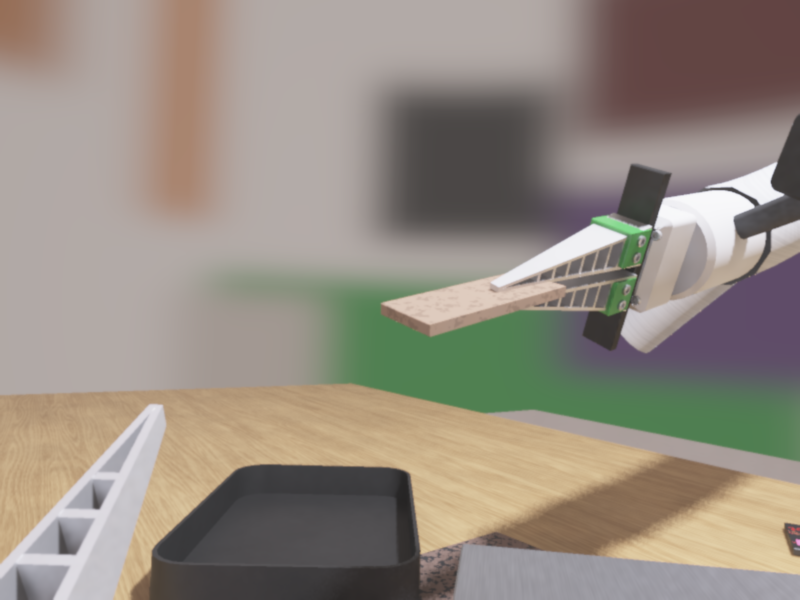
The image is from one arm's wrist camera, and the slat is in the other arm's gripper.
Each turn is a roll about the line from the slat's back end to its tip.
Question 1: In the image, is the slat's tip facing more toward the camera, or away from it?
toward
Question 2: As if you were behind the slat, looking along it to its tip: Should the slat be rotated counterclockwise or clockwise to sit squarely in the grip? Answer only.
counterclockwise
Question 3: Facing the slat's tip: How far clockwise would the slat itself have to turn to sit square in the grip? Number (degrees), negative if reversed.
9
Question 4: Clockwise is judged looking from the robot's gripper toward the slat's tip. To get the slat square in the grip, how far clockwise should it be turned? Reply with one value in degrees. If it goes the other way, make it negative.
-9
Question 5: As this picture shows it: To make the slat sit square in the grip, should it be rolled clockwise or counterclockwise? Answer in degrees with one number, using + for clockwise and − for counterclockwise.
9
